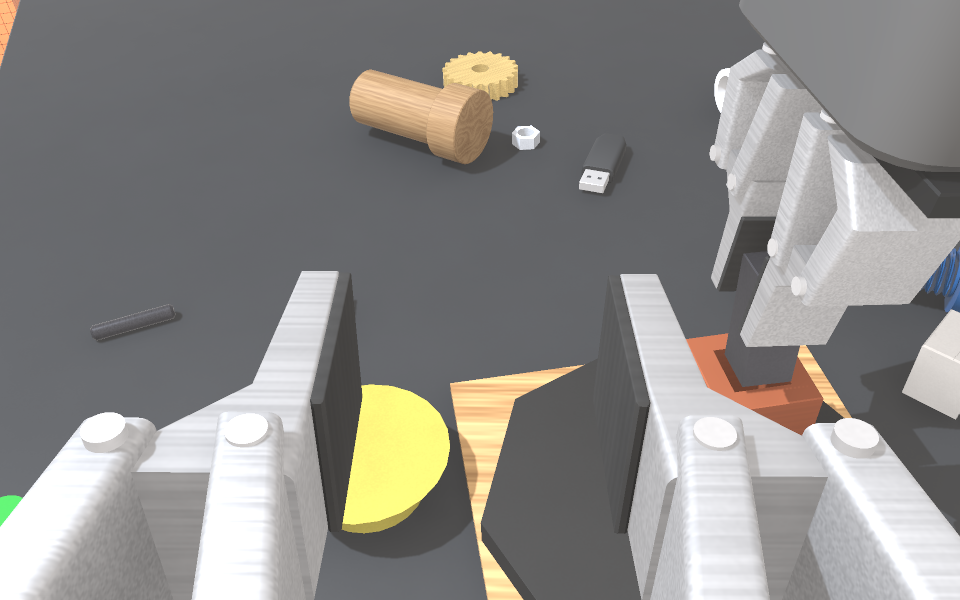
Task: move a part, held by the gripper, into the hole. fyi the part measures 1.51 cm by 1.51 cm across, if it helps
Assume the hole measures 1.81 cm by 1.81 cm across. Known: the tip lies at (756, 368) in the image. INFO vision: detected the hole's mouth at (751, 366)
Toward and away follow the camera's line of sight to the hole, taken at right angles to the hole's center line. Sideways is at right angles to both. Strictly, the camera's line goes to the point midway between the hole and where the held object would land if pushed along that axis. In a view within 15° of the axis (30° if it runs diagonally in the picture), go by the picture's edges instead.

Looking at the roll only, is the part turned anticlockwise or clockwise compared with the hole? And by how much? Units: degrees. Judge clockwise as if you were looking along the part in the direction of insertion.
2° clockwise
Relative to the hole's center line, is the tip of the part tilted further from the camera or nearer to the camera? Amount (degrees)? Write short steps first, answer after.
If it were straight, the part would be seen about 46° from end-on
It's seen about 50° from end-on
Its rear end leans 50 - 46 = 4° further from the camera, so its tip points nearer to the camera
So: 4° nearer
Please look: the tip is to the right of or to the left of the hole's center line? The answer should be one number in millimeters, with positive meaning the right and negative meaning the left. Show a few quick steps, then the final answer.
Tip at (756, 368), hole at (751, 366)
Gap along the axis ≈ 1.9 mm
Pushed straight in, it lands at (755, 372)
Its miss has a component of 5.5 px to the right
Scale that way ≈ 3.41 px/mm
Offset = 5.5 / 3.41 = 1.6 mm
So: 1.6
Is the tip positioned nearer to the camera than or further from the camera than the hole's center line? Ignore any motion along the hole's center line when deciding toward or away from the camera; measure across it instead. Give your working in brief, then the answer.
Tip at (756, 368), hole at (751, 366)
Gap along the axis ≈ 1.9 mm
Pushed straight in, it lands at (755, 372)
Its miss has a component of 4.5 px nearer to the camera
Scale that way ≈ 2.26 px/mm
Offset = 4.5 / 2.26 = 2.0 mm
So: nearer
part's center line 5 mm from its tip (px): (759, 356)
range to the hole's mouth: 27.8 cm
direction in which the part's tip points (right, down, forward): [0.04, 0.79, 0.61]
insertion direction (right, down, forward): [0.03, 0.75, 0.66]
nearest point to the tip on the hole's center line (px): (752, 362)
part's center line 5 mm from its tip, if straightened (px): (759, 356)
